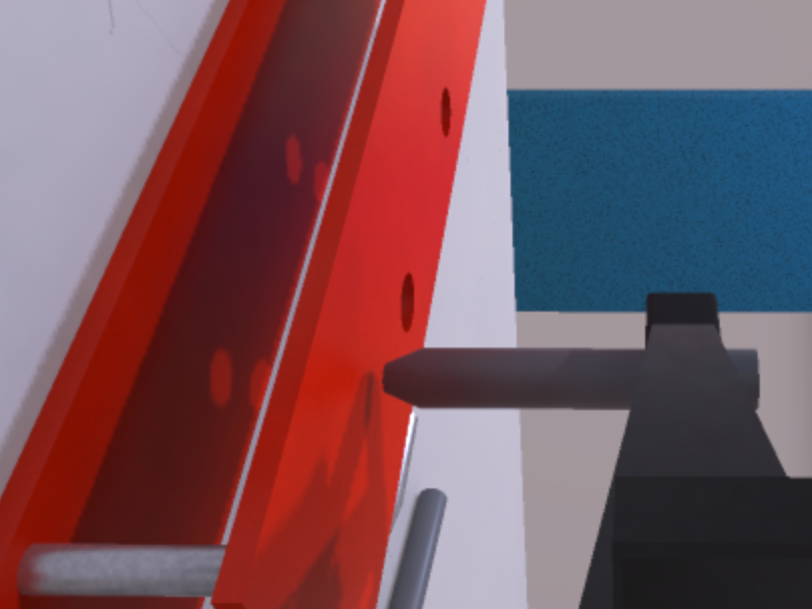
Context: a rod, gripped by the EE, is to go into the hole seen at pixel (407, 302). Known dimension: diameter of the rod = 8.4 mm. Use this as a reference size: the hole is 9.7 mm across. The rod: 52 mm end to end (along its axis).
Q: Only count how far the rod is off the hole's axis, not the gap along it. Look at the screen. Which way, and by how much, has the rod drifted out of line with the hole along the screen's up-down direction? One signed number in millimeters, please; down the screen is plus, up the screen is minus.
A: +11.1 mm
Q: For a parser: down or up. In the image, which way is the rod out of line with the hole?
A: down
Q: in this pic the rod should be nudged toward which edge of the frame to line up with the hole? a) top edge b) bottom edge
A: a
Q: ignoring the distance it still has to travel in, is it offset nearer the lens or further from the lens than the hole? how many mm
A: nearer the lens, 20.6 mm
